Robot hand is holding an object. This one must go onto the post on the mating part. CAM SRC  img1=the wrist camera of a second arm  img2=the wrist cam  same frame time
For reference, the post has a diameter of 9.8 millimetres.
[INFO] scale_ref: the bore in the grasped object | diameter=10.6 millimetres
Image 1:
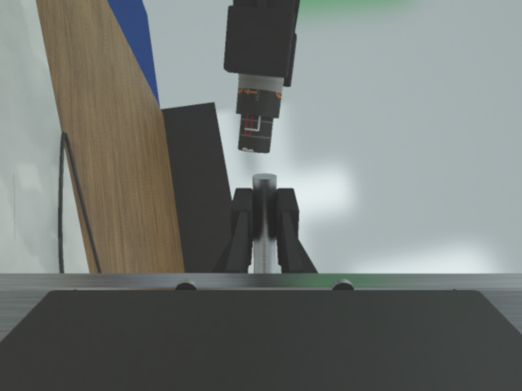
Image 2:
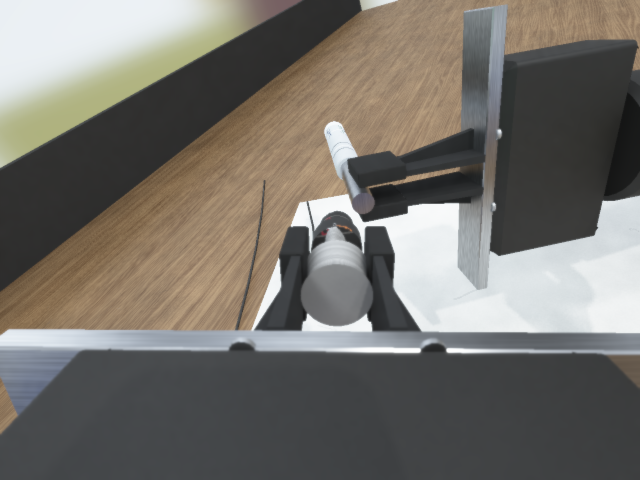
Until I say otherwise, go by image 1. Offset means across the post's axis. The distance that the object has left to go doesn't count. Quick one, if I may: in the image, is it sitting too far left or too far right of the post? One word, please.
left
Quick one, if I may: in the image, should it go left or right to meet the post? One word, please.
right
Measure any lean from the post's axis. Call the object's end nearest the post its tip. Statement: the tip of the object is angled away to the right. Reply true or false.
false
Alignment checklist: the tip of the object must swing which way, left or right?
right
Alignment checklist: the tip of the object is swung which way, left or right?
left
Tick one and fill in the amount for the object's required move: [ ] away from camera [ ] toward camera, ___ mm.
Toward camera, 12.9 mm
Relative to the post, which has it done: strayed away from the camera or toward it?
away
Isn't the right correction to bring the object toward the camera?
Yes
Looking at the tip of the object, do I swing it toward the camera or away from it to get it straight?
Away
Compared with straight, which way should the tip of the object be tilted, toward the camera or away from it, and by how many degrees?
Away from the camera, 5°
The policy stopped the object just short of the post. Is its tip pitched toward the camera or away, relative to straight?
Its tip is pitched toward the camera.
